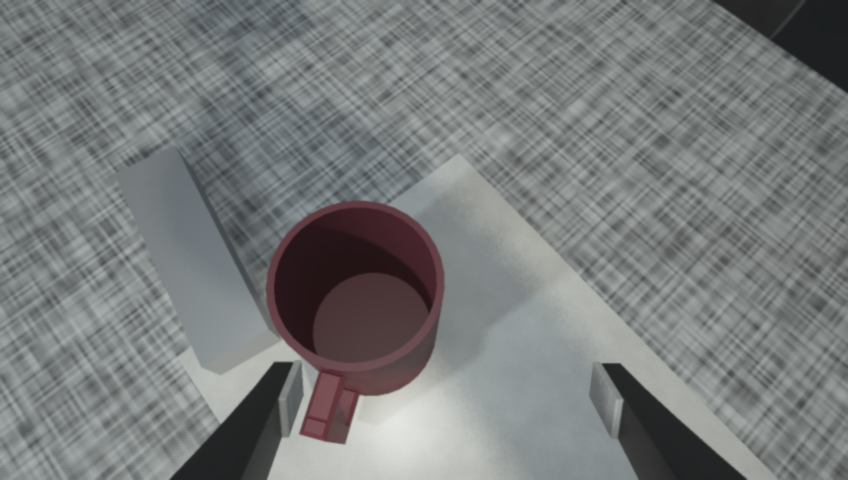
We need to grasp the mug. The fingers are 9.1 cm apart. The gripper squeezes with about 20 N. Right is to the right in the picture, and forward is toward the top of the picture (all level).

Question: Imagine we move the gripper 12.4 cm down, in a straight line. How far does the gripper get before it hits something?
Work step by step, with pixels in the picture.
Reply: Path of the gripper's tip: (447, 377) to (434, 409)
Height above the table: 15.4 cm to 2.9 cm
After 6.1 cm, a finger hits the mug at (330, 408).
Answer: About 6.1 cm

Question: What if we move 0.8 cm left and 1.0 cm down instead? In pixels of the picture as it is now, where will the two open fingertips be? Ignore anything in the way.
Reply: (285, 381) and (557, 382)

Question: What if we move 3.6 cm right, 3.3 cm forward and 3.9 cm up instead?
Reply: (416, 234) and (750, 236)

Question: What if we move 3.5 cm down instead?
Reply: (321, 389) and (562, 390)

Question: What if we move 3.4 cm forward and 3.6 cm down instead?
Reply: (327, 303) and (553, 304)
